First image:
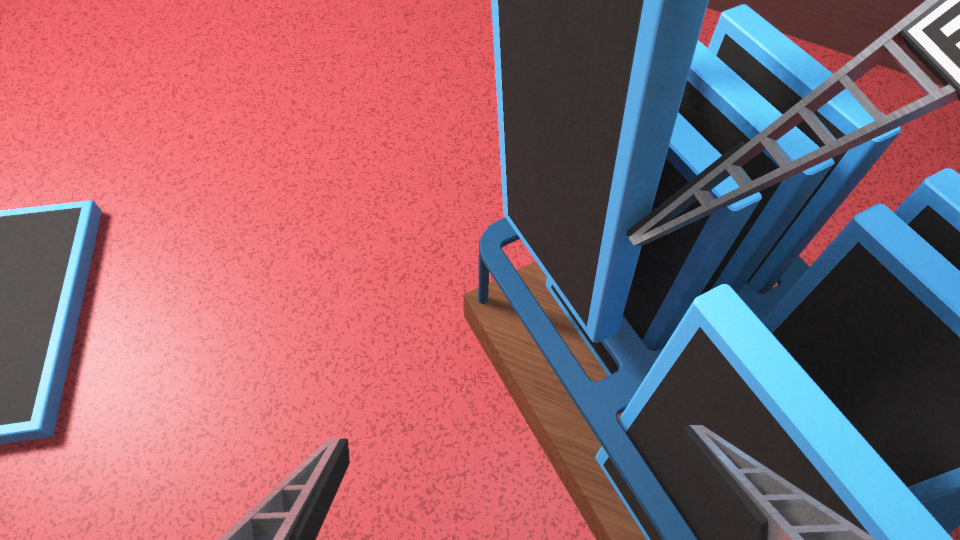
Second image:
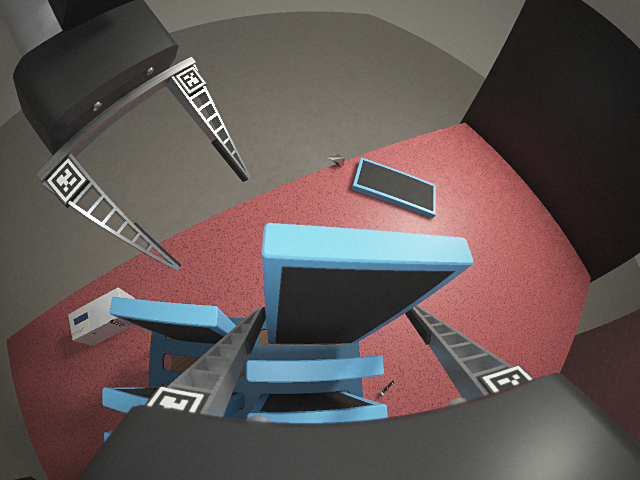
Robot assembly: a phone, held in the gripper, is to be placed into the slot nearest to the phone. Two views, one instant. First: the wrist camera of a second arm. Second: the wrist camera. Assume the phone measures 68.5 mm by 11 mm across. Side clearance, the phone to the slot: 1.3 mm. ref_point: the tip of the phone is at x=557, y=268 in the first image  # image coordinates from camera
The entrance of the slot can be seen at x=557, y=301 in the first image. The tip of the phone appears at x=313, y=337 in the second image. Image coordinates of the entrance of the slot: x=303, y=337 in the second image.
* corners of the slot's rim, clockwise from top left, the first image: x=499, y=243, x=526, y=231, x=623, y=367, x=593, y=383
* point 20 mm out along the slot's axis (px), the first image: x=564, y=275
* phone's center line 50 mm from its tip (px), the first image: x=563, y=181
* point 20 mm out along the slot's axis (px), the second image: x=305, y=334
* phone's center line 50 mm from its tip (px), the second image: x=325, y=322
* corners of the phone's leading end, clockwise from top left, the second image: x=268, y=330, x=354, y=331, x=355, y=342, x=268, y=343
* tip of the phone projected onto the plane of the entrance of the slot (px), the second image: x=311, y=339
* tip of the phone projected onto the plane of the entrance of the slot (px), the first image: x=552, y=287
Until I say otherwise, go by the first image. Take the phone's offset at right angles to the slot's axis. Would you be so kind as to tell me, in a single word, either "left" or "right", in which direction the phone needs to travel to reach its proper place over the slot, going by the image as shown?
right
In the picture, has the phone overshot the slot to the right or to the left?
It has overshot to the left.
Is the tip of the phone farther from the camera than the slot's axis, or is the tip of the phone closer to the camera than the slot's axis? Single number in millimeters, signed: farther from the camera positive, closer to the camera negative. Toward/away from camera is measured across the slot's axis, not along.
6
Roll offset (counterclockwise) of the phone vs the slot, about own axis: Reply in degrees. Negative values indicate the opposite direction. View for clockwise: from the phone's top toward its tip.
-1
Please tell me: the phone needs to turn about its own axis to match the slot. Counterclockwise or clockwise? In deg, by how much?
counterclockwise, 1°
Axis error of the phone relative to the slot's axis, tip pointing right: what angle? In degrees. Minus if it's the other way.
4
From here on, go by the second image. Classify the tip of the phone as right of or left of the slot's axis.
right
